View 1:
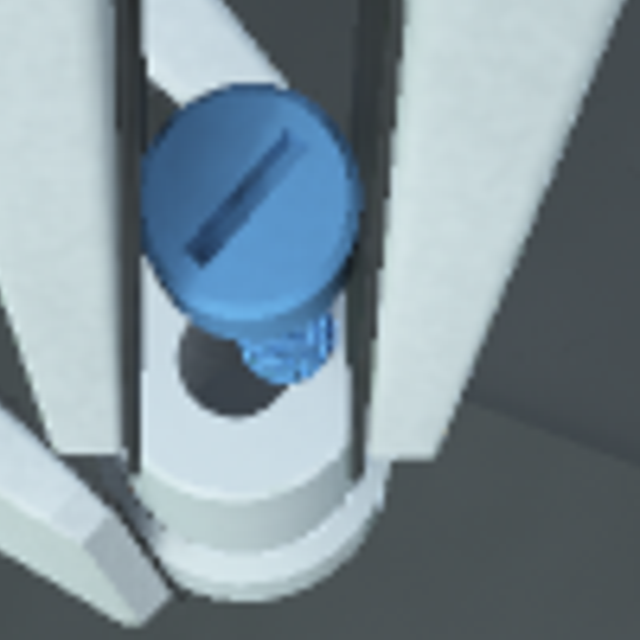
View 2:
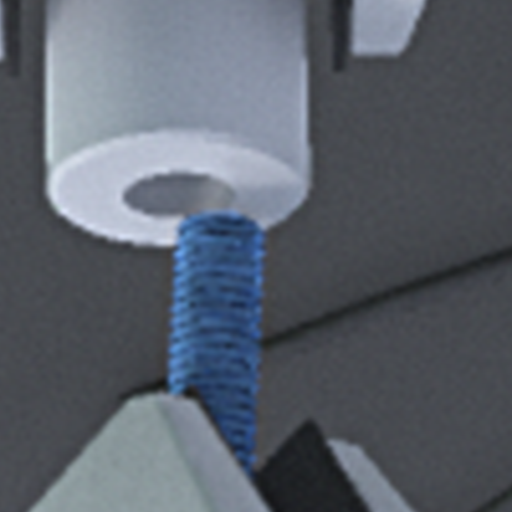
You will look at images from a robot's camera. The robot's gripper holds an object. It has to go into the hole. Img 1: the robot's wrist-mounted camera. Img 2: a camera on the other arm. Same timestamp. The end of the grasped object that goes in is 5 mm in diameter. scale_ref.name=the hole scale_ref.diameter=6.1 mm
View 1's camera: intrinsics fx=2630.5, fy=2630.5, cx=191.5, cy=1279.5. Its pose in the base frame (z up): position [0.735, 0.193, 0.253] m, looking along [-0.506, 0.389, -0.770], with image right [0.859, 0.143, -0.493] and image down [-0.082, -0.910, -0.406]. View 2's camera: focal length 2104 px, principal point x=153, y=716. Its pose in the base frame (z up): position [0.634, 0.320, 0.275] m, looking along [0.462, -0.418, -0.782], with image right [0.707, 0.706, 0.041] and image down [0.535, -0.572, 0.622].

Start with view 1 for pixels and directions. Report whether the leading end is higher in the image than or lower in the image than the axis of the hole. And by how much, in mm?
Higher, 0.7 mm
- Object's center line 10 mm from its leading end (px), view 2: x=212, y=400
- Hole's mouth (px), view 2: x=178, y=196
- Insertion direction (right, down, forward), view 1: [0.04, -0.10, 0.99]
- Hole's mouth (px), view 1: x=236, y=357
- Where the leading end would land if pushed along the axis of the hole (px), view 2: x=219, y=206
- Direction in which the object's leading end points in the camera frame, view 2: [0.05, -0.98, 0.20]
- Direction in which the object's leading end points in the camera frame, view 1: [0.11, -0.12, 0.99]
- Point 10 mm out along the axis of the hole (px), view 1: x=230, y=304
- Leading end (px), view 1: x=287, y=336
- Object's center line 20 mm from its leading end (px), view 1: x=255, y=230
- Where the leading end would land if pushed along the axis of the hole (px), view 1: x=288, y=343
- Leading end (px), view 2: x=220, y=229
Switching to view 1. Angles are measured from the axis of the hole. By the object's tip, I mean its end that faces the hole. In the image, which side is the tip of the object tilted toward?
Right
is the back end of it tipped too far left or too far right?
left
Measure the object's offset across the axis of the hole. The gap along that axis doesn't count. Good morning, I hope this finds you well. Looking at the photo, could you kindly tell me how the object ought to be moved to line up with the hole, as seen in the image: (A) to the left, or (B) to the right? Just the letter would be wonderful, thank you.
A
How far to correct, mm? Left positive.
2.7 mm
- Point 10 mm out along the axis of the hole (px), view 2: x=181, y=370
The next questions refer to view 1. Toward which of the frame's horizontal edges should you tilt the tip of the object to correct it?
Toward the bottom edge
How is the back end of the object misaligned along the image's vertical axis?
Tilted down
